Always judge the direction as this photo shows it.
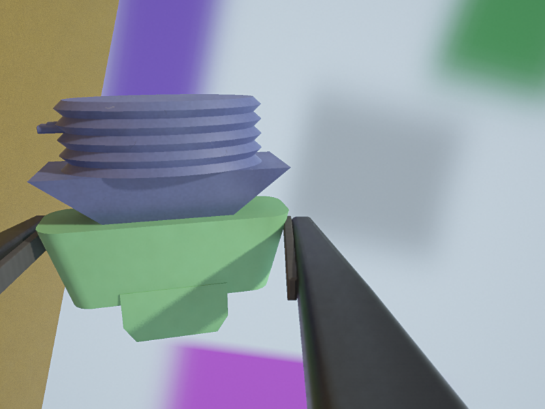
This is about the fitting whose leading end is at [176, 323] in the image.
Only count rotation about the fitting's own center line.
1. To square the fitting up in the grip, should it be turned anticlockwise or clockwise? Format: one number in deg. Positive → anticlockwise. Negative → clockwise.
-14

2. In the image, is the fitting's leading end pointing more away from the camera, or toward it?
away

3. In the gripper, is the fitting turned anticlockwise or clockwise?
anticlockwise
